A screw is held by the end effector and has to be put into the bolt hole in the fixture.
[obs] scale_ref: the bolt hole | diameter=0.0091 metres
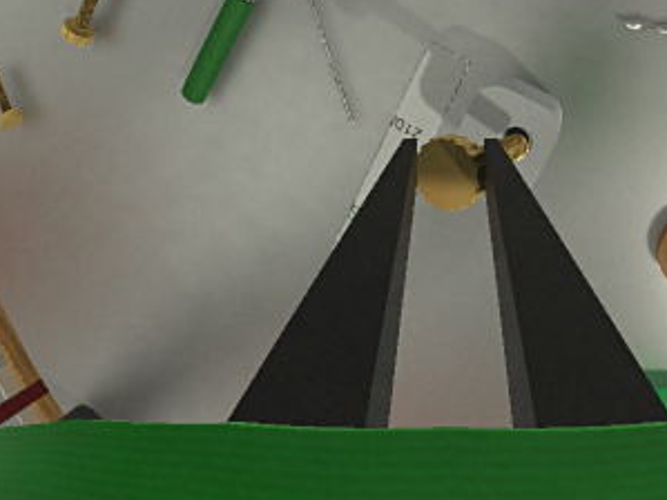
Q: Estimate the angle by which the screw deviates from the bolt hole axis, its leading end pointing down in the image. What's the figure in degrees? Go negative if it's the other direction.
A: 2
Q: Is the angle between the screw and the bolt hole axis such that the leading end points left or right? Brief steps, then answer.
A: Leading end at (517, 146)
30 mm back along its center line: (468, 165)
If it were straight, that would be at (503, 172)
The difference has a component of 35.8 px left
At about 3.77 px/mm, that's 35.8 / 3.77 = 9.5 mm
Its back end leans asin(9.5 / 30) = 18° that way, so its leading end points right
Answer: Right
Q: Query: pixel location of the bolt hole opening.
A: (515, 140)
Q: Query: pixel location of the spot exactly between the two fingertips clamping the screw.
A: (450, 156)
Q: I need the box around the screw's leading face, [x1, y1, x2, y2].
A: [506, 134, 528, 158]
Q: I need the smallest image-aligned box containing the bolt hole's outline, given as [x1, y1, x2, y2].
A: [501, 127, 528, 154]
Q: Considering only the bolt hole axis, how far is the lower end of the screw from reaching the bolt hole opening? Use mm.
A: Unclear from nearly end-on: probably 0 to 19 mm. A look from the side would help.
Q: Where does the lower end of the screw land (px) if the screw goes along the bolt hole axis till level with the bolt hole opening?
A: (520, 140)
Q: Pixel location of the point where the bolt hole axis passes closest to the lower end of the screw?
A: (511, 146)
